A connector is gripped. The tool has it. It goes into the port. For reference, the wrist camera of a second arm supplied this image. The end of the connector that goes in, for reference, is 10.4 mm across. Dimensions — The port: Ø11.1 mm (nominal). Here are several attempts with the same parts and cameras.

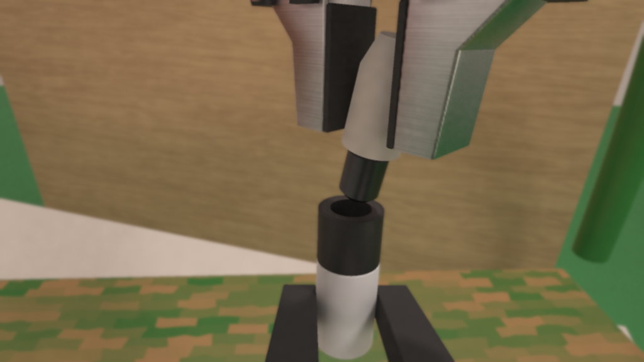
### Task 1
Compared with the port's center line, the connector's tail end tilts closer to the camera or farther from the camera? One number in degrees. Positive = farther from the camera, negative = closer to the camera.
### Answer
-8

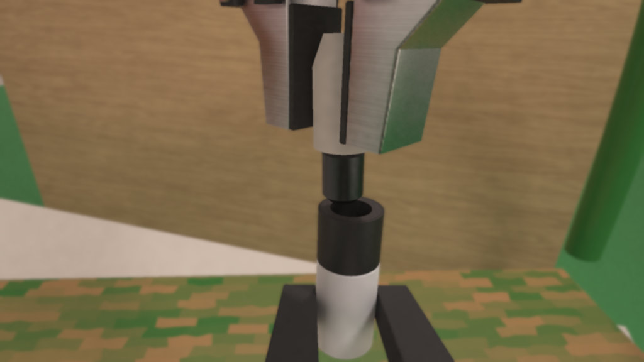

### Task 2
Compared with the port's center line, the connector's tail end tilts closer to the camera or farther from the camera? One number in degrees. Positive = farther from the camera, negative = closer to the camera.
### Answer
-1

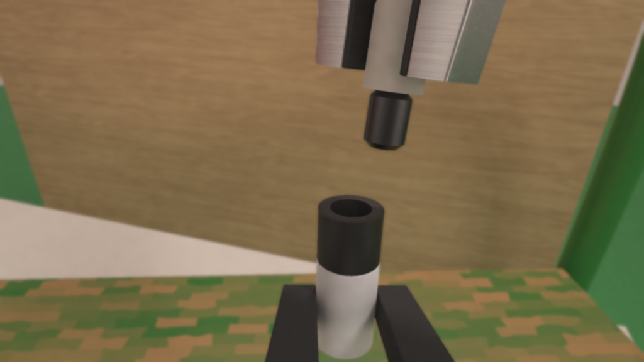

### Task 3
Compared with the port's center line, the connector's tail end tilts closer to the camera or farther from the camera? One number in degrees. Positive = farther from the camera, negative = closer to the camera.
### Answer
4

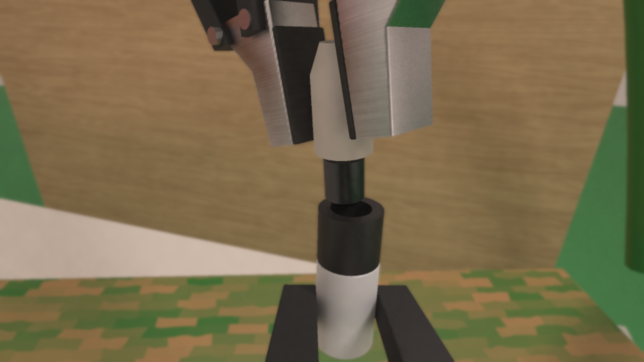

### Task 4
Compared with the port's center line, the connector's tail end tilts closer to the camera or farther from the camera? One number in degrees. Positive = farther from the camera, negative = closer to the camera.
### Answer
-4

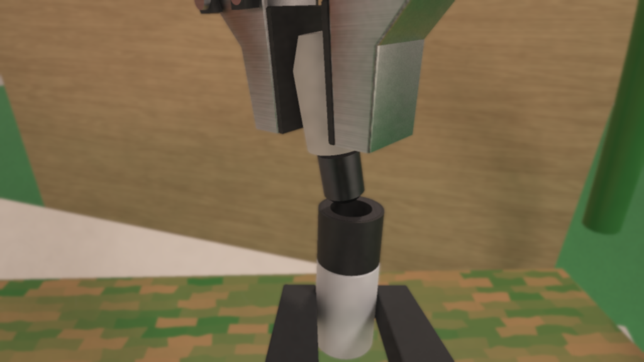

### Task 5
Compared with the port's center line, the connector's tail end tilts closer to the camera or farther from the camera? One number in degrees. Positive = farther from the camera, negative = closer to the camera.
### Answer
-3

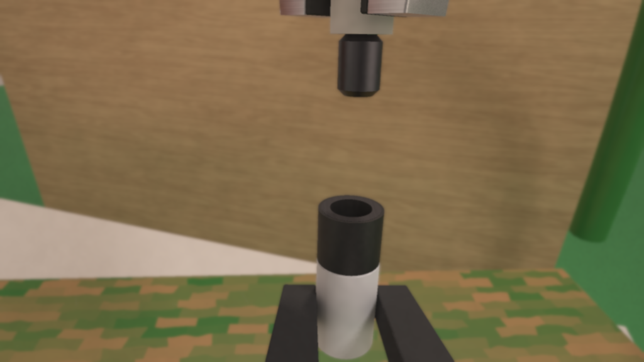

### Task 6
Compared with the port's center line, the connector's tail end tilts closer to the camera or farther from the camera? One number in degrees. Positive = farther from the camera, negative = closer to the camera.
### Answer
1

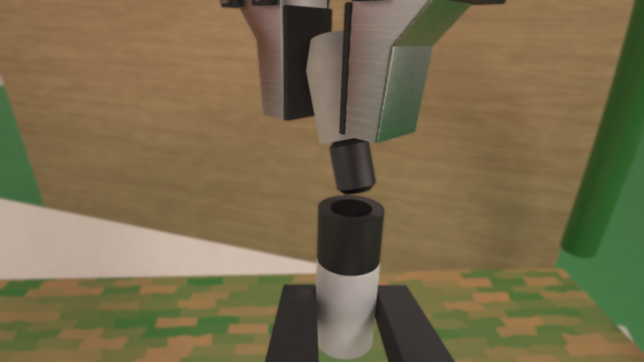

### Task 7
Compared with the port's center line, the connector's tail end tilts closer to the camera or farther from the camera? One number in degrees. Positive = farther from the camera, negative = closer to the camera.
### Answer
12

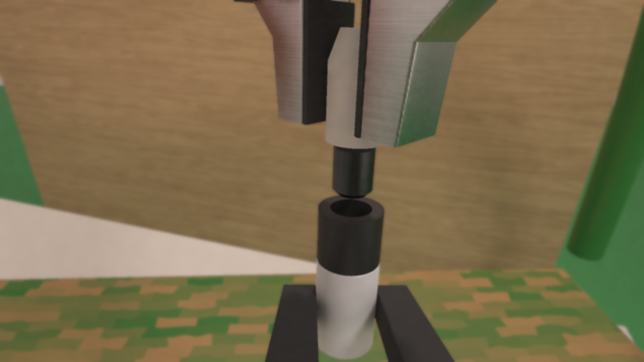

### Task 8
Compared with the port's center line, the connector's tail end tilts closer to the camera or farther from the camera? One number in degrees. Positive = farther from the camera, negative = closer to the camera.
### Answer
0
